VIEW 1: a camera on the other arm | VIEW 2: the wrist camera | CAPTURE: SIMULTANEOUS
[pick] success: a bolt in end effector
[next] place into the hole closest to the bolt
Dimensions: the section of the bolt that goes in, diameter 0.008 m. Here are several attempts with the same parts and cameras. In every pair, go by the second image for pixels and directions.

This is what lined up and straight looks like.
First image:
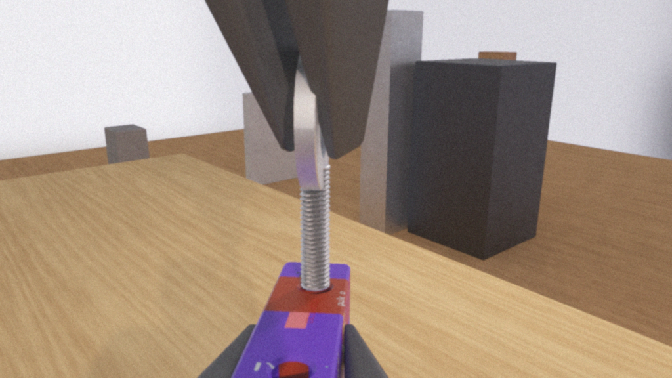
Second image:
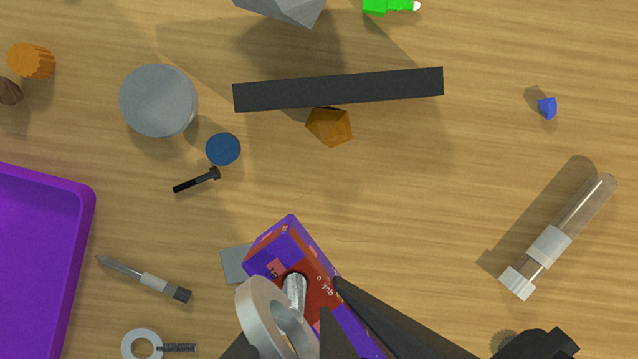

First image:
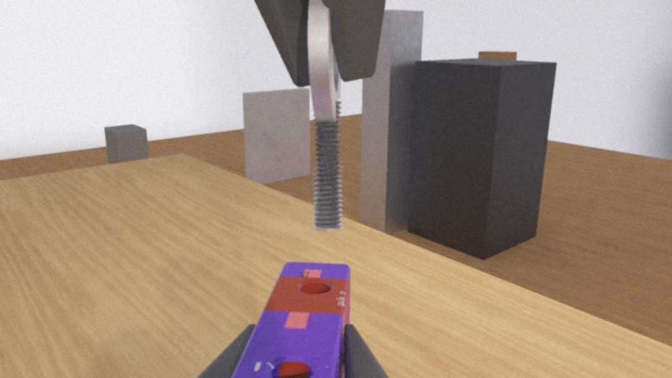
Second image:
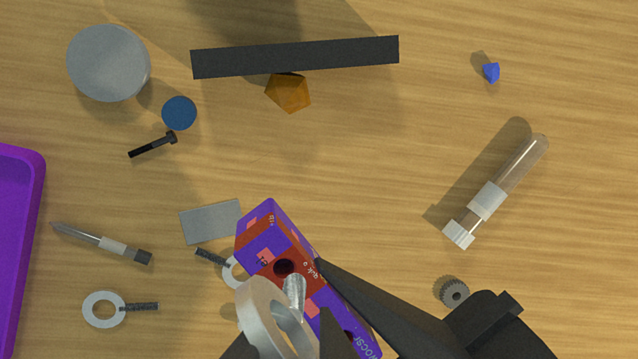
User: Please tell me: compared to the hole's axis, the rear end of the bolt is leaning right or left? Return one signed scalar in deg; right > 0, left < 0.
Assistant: -6
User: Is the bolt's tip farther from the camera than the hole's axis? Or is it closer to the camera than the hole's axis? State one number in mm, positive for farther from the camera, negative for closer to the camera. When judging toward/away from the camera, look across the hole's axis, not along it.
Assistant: -1
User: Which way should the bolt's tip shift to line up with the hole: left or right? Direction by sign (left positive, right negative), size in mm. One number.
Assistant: +3
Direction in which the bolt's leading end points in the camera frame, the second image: [0.01, -0.10, 1.00]
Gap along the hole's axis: 17 mm
